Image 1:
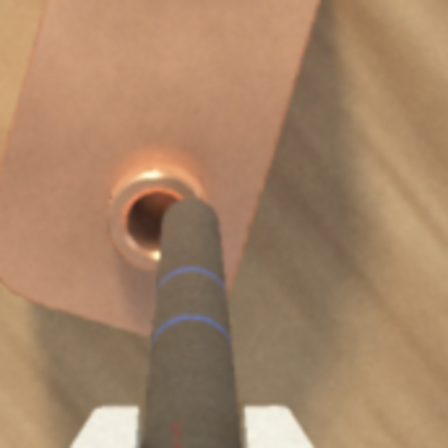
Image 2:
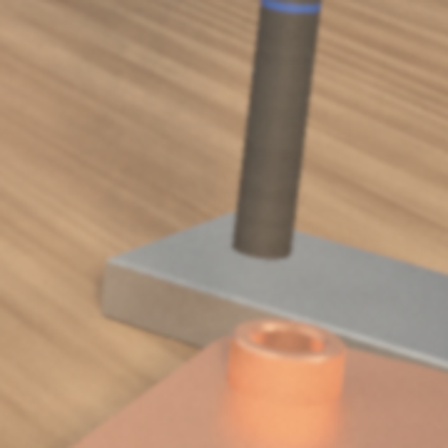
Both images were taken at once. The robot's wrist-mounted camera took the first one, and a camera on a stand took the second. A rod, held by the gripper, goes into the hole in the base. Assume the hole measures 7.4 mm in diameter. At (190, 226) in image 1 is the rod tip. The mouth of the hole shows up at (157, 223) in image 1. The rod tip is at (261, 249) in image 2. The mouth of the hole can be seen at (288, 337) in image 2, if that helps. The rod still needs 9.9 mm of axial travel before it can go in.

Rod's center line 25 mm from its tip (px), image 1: (191, 297)
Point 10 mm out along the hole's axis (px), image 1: (156, 246)
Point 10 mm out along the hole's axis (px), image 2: (298, 247)
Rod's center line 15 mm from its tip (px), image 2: (277, 111)
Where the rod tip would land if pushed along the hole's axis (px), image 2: (252, 339)
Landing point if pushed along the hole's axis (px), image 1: (189, 204)
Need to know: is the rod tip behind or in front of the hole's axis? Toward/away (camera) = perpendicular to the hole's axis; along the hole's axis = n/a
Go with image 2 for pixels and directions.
In front
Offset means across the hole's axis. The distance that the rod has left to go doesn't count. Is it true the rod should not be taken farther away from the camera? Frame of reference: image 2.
No
